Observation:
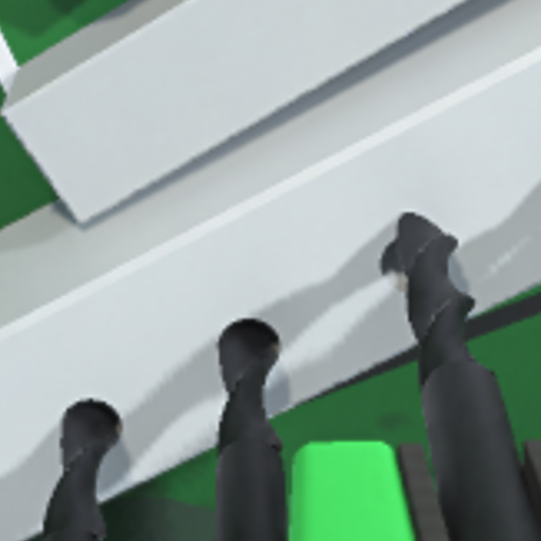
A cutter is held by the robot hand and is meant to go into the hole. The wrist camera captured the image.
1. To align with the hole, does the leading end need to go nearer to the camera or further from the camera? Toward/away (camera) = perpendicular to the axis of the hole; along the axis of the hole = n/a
Further

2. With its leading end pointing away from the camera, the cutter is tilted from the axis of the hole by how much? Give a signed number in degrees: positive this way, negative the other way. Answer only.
8

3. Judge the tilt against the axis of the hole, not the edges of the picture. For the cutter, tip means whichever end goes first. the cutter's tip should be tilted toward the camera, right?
yes

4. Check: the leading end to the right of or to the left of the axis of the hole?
Right

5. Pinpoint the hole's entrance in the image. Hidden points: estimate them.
(412, 264)

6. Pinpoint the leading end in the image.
(424, 232)

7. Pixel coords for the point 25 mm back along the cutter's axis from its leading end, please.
(444, 322)

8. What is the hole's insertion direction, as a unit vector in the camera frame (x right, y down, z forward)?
[0.02, -0.23, 0.97]

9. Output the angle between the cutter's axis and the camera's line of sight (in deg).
20

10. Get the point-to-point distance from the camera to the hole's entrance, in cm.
18.0 cm

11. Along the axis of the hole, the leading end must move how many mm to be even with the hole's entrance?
0.5 mm

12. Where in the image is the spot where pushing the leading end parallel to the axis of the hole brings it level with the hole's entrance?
(424, 230)
